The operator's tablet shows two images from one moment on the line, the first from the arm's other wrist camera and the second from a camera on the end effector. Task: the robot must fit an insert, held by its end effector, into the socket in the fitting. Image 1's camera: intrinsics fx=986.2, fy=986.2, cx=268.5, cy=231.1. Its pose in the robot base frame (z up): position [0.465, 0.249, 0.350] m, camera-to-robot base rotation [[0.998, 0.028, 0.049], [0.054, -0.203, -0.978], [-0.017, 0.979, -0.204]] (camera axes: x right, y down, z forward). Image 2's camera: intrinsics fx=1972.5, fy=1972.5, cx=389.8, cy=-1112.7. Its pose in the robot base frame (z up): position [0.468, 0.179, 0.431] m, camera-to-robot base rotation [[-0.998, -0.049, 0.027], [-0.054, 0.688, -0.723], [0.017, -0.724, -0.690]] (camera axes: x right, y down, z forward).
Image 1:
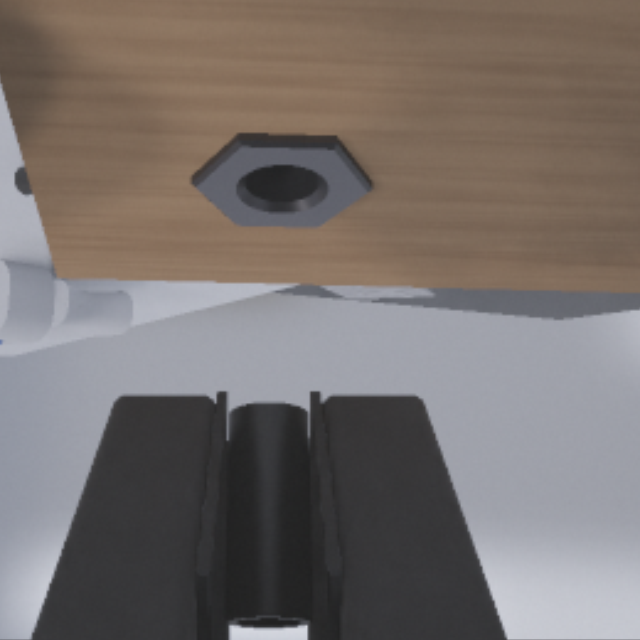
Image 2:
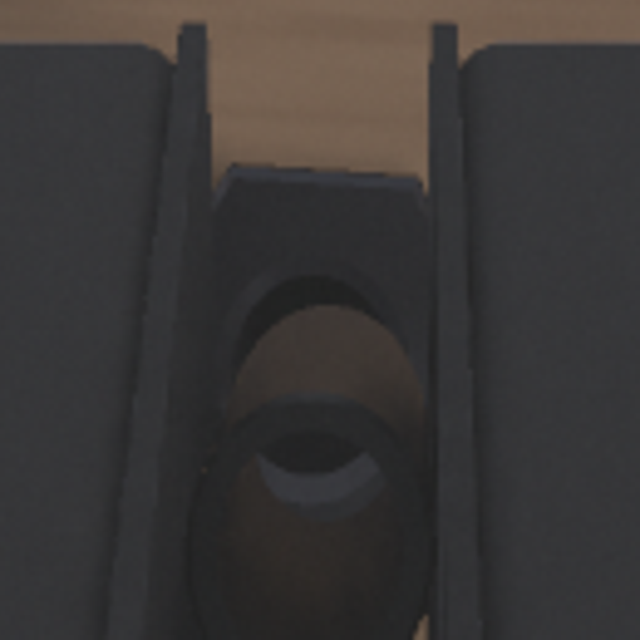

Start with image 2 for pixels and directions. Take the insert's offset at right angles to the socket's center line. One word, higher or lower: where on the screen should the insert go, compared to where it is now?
lower
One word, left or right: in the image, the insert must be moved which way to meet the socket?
left
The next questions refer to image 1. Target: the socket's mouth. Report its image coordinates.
(282, 190)
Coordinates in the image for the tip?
(269, 415)
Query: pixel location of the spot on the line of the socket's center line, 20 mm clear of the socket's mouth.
(283, 398)
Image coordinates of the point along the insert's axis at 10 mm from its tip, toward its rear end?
(269, 539)
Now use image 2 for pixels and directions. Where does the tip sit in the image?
(326, 426)
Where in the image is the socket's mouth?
(311, 376)
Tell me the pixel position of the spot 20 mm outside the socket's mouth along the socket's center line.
(290, 482)
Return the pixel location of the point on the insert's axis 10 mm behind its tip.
(317, 495)
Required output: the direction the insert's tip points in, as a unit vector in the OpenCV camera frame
[0.00, 0.48, 0.88]
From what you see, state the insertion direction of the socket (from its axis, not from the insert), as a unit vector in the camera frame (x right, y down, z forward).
[0.00, 0.48, 0.88]
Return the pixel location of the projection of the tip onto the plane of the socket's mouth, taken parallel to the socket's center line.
(340, 329)
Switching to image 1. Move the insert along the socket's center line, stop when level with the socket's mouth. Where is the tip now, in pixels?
(269, 199)
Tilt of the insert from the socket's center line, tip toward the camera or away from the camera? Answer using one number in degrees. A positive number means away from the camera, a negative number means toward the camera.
0
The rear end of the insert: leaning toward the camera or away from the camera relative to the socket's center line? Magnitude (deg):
0°
